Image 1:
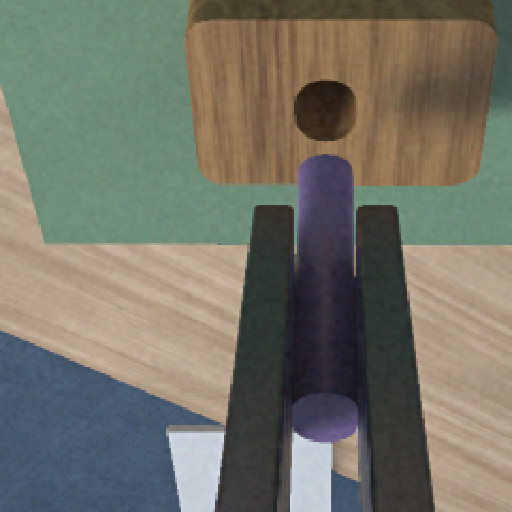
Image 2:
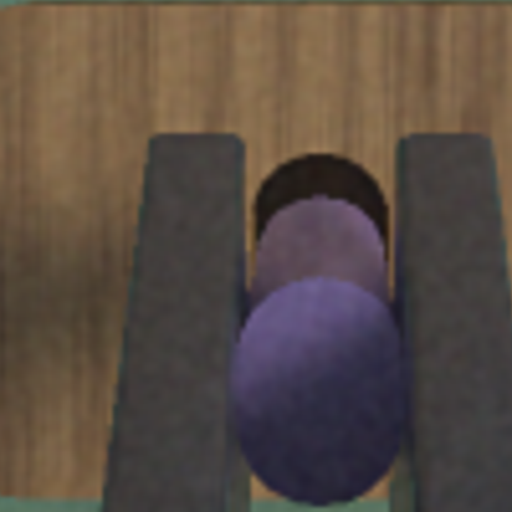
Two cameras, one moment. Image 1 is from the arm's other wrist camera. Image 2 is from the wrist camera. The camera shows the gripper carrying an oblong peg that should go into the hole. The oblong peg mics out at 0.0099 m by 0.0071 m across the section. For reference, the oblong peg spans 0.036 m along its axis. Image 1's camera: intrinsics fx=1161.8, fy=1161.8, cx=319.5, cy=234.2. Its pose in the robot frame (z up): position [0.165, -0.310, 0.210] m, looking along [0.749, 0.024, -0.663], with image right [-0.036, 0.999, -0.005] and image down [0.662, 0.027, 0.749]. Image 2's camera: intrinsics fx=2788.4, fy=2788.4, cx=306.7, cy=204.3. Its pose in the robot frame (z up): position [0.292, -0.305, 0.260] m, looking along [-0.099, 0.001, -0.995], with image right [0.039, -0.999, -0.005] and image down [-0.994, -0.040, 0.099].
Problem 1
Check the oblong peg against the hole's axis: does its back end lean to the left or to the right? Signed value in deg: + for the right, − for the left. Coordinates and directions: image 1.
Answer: 0
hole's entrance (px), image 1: (325, 111)
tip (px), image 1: (325, 181)
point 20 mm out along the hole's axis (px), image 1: (325, 219)
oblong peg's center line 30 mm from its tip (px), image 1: (325, 375)
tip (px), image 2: (320, 286)
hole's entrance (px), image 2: (319, 246)
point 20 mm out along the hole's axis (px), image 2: (319, 288)
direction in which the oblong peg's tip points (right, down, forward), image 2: [0.00, -0.10, 1.00]
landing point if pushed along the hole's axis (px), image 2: (320, 256)
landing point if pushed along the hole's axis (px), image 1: (325, 107)
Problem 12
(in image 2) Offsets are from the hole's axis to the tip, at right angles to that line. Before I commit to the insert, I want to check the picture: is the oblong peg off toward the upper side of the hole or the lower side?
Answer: It's off toward the lower side in the picture.
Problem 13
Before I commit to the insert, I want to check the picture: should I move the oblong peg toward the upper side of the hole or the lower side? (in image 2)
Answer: Move it toward the upper side in the picture.
